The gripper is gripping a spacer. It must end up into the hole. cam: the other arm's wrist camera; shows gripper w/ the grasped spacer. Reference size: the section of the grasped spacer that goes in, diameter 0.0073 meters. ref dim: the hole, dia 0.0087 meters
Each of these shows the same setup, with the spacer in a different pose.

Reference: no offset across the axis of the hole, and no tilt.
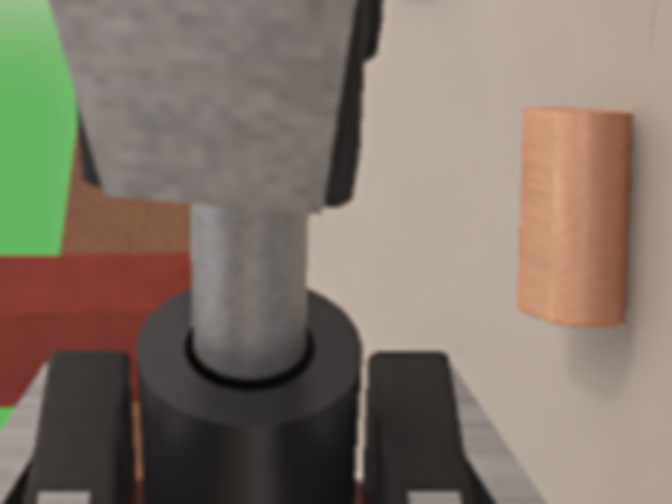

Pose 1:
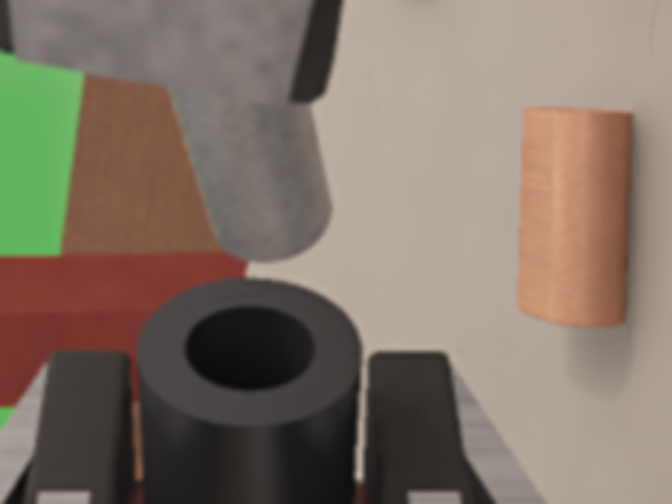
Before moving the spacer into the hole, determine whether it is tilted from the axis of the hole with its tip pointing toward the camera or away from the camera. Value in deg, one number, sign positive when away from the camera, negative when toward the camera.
16

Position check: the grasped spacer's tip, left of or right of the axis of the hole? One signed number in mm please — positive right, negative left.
1.3
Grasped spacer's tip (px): [271, 213]
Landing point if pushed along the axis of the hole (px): [269, 377]
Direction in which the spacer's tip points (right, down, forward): [0.17, 0.63, 0.76]

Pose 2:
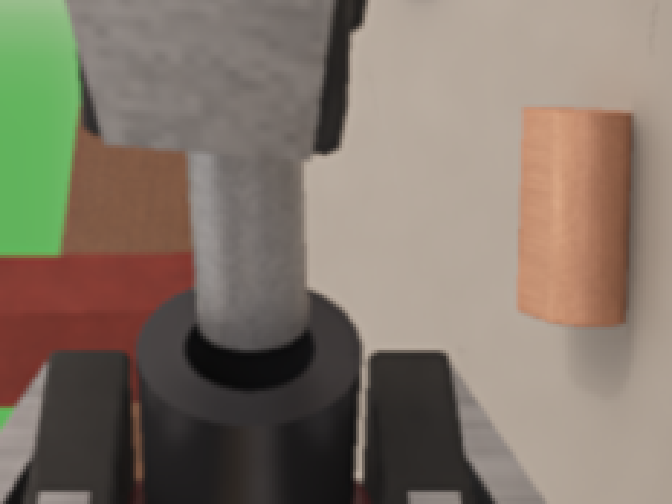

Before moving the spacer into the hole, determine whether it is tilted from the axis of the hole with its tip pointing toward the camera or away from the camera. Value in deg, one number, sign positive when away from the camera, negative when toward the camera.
-7

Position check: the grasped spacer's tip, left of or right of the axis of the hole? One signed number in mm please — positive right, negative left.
0.2
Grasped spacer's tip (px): [253, 319]
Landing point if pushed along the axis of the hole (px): [253, 326]
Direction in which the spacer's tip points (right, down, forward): [0.04, 0.89, 0.46]
